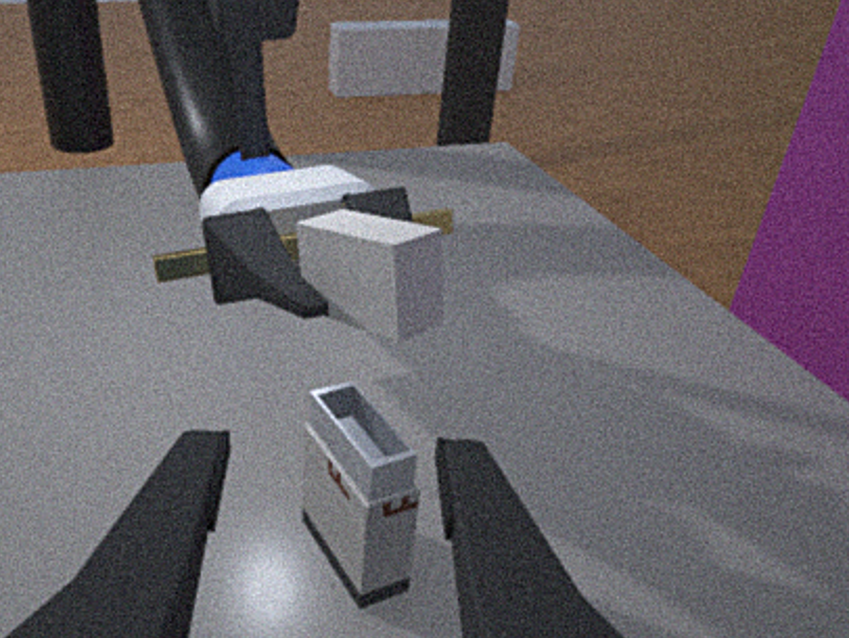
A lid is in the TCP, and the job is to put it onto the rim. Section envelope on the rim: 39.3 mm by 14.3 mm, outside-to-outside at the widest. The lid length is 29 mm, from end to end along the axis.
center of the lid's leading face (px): (371, 317)
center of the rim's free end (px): (361, 421)
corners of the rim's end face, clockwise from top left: (310, 391), (352, 380), (417, 454), (371, 468)
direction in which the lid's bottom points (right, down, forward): [0.08, 0.89, 0.45]
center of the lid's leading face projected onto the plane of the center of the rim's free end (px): (369, 355)
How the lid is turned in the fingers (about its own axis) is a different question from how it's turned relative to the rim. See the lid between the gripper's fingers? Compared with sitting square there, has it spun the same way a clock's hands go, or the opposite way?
It has spun the opposite way to a clock's hands, by 22.9°.
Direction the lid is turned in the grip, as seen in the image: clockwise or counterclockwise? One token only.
counterclockwise
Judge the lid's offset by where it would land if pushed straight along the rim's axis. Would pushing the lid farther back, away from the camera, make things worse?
Yes
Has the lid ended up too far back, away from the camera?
Yes
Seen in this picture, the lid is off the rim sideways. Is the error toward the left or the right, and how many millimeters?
Toward the right, 1.2 mm
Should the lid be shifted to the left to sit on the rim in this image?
Yes
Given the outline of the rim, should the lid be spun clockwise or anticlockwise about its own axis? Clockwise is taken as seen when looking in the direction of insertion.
clockwise
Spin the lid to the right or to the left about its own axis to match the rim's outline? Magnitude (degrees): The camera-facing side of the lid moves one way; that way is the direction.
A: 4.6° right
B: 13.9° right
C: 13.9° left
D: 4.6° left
C
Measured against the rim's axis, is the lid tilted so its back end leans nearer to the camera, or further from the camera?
further
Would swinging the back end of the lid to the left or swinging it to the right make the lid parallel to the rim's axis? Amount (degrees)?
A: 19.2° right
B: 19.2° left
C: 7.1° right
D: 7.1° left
C
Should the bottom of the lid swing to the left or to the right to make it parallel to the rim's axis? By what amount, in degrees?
7.1° left
